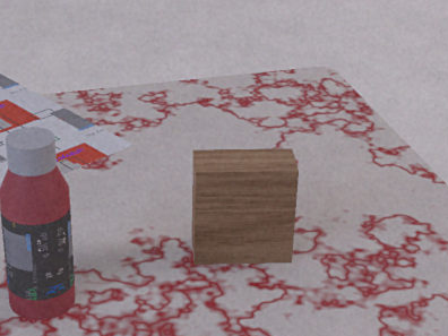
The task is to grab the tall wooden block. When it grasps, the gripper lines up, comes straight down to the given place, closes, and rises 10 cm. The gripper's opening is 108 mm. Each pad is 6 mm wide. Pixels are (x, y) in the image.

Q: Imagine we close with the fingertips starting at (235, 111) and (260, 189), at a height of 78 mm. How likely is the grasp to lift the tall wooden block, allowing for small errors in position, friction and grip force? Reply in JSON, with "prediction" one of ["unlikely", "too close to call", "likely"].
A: {"prediction": "unlikely"}
